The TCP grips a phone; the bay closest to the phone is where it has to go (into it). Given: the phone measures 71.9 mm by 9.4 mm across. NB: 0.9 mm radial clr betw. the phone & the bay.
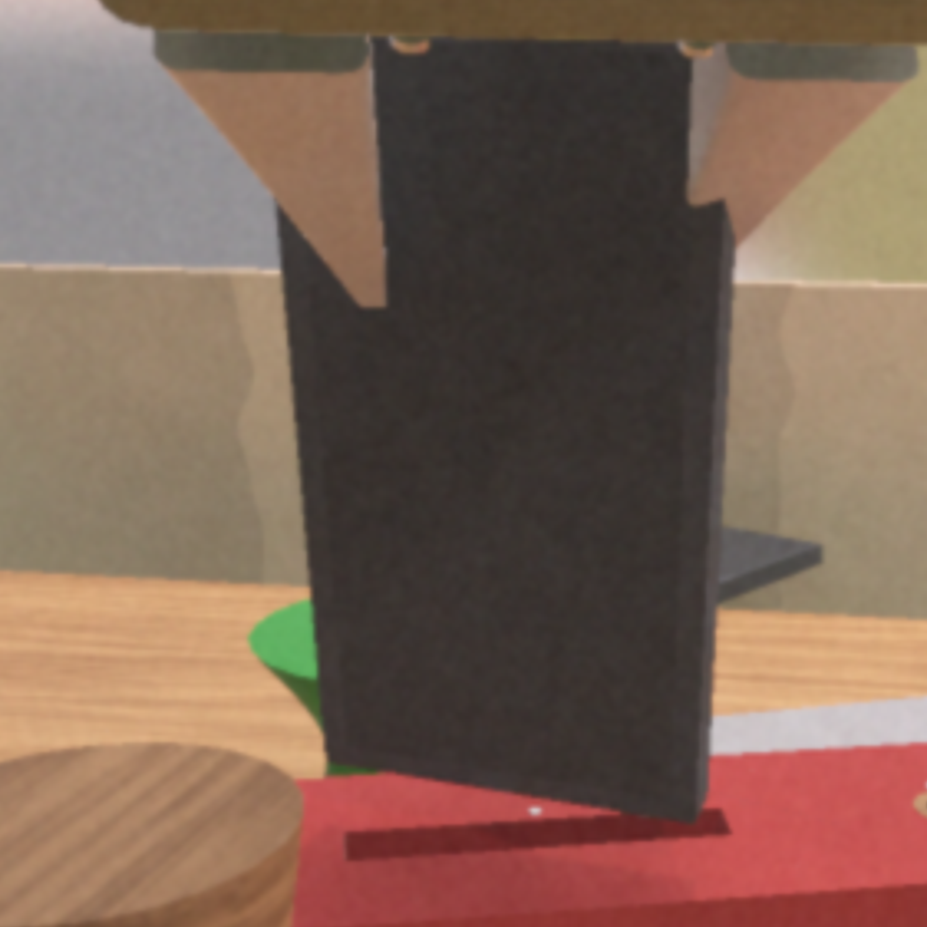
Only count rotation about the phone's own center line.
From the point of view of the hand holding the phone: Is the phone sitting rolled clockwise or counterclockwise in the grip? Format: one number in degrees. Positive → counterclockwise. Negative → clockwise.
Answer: -25
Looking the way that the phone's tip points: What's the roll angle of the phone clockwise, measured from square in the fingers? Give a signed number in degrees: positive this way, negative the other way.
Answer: 25
